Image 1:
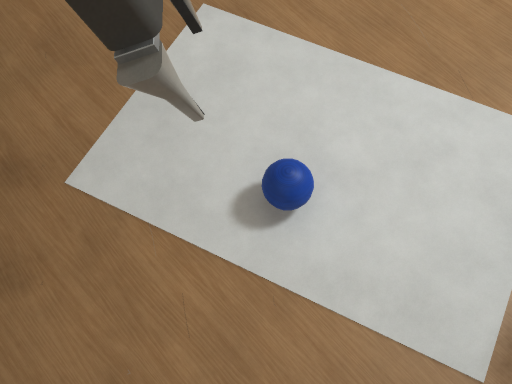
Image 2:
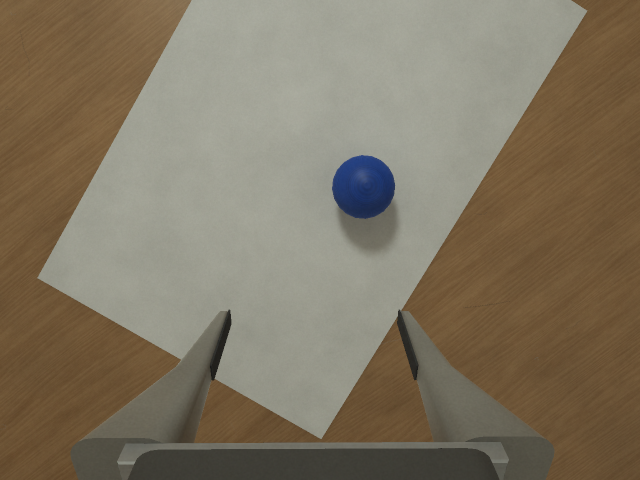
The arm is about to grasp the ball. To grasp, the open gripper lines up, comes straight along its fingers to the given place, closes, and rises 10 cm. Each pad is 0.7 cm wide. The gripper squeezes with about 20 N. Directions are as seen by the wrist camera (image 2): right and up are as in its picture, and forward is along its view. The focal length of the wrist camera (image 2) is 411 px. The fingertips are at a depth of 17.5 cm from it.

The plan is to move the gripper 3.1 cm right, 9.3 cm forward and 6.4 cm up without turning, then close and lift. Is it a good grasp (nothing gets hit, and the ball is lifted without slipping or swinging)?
Yes.

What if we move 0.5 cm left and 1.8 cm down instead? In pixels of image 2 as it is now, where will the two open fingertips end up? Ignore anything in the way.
[219, 357] and [385, 357]

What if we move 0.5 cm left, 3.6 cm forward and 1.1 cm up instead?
[235, 281] and [373, 281]
